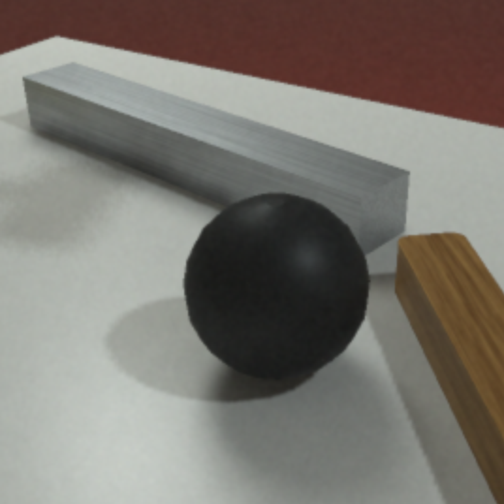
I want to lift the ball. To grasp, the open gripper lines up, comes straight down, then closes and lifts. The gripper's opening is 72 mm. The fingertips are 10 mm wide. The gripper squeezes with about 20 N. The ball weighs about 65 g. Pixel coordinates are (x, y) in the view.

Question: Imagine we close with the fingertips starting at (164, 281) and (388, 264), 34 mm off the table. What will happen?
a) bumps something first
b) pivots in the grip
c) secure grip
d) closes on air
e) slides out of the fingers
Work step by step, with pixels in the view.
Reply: Way in: clear.
The fingers overlap it by 25 mm from their tips.
Width at the pads: 57 mm
Once gripped, the pads press on it about 10° from head-on.
Weight: about 65 g
Center of mass: (276, 286), 1 mm horizontally from the middle of where it's gripped
The pads can hold that.
Answer: c
